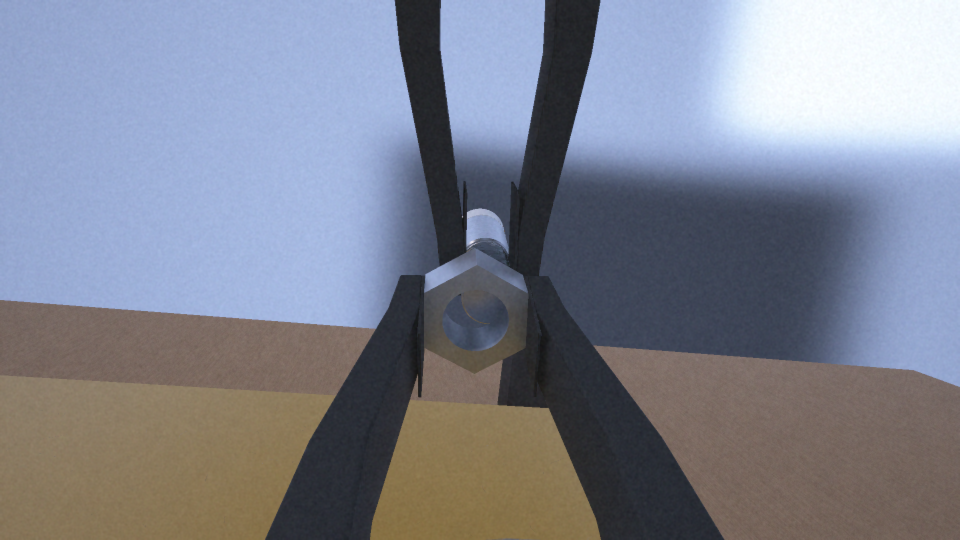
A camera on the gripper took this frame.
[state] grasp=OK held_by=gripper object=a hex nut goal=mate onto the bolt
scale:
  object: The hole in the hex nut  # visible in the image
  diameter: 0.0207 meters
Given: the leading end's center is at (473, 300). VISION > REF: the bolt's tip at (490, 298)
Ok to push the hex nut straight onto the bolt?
No. Shift the hex nut 0.0055 m to the right. Then guide it straight on.
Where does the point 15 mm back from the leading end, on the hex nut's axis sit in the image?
(475, 318)
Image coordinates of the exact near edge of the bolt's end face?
(487, 273)
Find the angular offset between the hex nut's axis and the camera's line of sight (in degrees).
22.6 degrees
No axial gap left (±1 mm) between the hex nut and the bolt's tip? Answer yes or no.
yes
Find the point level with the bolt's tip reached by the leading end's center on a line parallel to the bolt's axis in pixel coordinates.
(473, 299)
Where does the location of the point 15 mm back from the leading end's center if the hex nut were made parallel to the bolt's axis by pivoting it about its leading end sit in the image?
(475, 318)
